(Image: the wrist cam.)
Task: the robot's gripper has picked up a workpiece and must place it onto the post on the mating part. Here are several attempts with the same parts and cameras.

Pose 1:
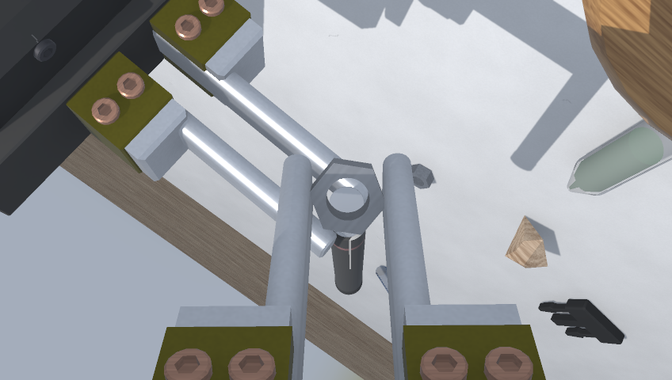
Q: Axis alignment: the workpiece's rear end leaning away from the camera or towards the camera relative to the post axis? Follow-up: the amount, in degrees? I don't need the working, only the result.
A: 29° towards
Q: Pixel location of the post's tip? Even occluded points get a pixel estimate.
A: (346, 203)

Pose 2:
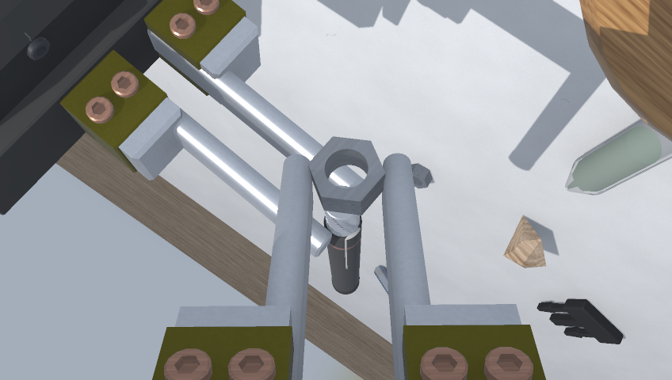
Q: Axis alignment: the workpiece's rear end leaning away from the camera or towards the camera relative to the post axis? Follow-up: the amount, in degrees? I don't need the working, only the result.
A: 7° away
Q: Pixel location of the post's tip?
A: (341, 202)

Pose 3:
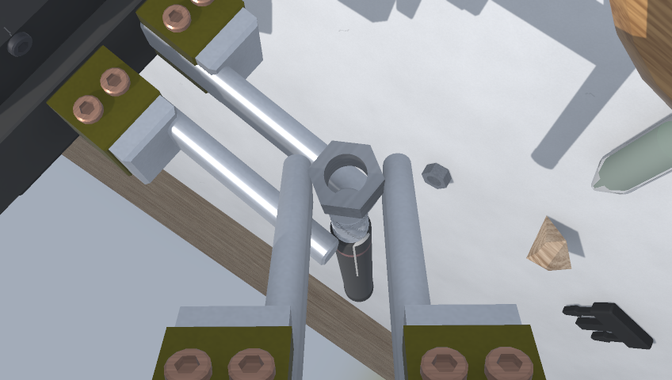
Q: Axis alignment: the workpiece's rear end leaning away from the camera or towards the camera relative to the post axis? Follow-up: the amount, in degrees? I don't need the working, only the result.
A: 0°
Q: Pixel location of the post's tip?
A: (347, 206)

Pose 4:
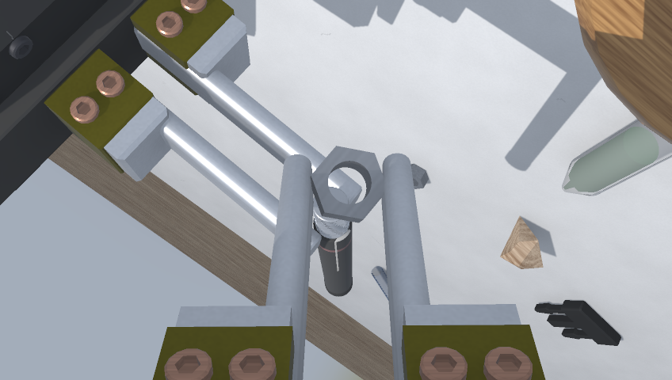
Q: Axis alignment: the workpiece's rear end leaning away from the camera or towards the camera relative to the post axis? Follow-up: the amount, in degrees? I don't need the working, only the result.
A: 9° towards
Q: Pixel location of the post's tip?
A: (330, 203)

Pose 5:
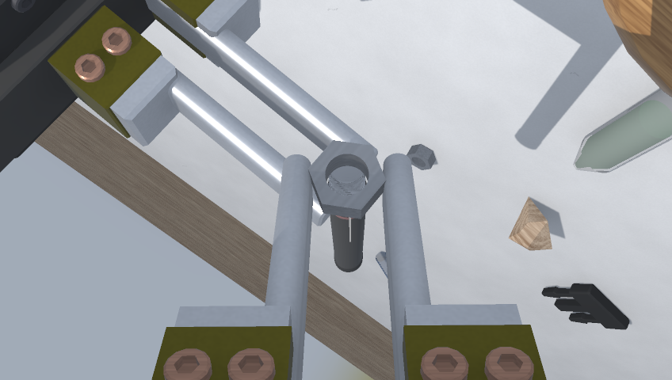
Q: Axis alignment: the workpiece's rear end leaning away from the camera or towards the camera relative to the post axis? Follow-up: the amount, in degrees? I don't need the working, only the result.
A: 1° away
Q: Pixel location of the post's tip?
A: (346, 164)

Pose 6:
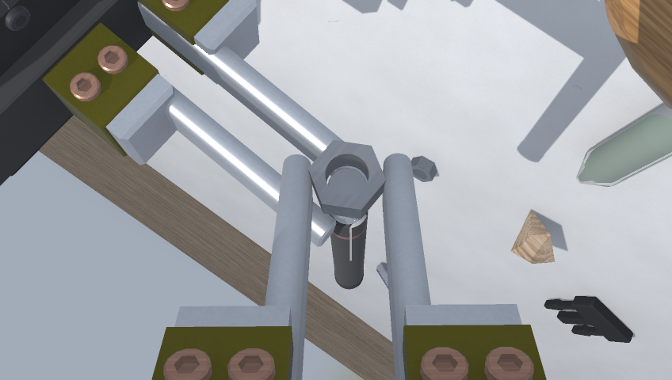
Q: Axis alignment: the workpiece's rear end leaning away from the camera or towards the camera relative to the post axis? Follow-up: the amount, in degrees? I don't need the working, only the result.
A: 0°
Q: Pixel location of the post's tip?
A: (347, 185)

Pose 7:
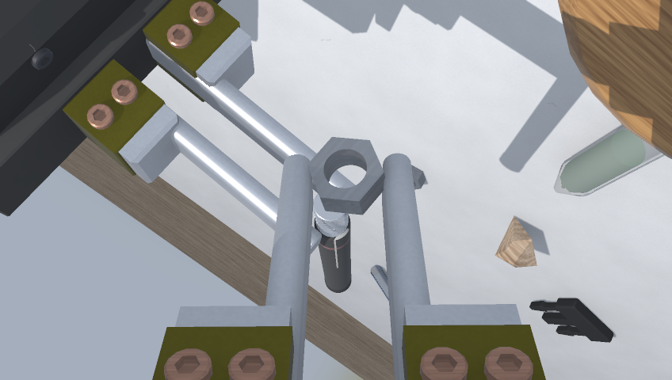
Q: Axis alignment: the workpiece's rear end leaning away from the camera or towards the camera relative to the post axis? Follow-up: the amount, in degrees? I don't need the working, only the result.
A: 7° away
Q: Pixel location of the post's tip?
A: (330, 204)
